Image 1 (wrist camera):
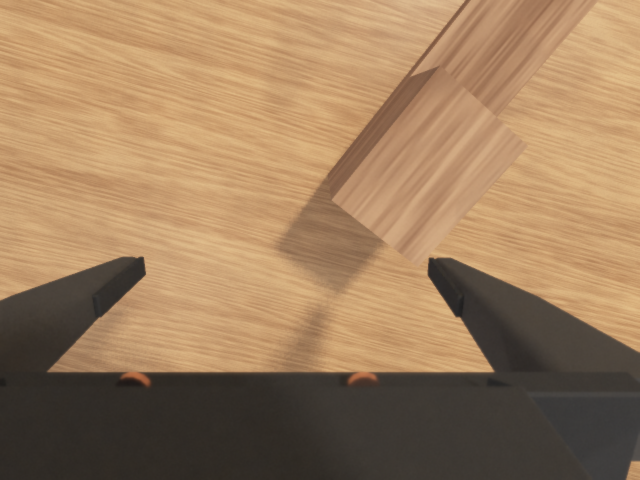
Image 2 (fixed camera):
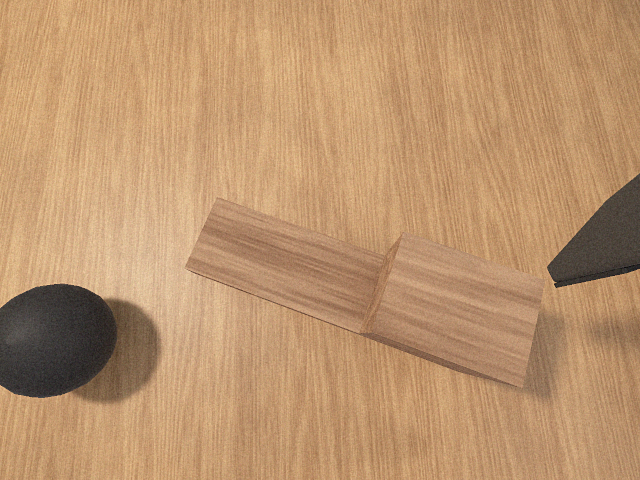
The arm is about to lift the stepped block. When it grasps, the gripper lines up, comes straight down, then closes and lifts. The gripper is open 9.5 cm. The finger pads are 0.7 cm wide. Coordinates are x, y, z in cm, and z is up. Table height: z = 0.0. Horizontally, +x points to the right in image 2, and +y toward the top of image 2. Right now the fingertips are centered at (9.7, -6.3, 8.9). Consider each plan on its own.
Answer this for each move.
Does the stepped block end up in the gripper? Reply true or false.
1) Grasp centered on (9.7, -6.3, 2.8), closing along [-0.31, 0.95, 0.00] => false
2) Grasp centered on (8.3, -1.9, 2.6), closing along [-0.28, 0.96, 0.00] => false
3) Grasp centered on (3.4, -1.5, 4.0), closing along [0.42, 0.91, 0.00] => true
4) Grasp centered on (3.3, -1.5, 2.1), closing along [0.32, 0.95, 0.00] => true
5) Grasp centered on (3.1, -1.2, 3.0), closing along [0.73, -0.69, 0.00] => false
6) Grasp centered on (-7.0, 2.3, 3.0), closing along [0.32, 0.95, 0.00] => false
